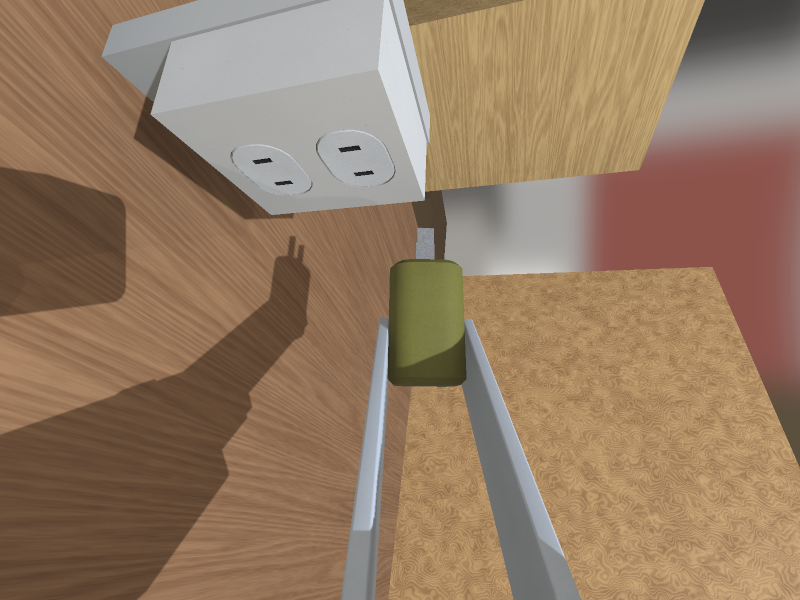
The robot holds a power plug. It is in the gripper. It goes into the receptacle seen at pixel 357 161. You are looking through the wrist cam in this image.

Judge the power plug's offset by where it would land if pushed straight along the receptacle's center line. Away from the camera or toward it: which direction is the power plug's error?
Away from the camera.
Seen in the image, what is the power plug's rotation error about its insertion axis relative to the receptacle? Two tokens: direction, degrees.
clockwise 15
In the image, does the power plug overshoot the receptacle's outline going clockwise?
Yes.
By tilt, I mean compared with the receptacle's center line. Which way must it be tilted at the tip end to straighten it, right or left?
right
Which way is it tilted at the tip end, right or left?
left
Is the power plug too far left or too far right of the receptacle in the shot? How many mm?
Right, 26.0 mm
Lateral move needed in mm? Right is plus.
-26.0 mm
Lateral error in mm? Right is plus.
26.0 mm
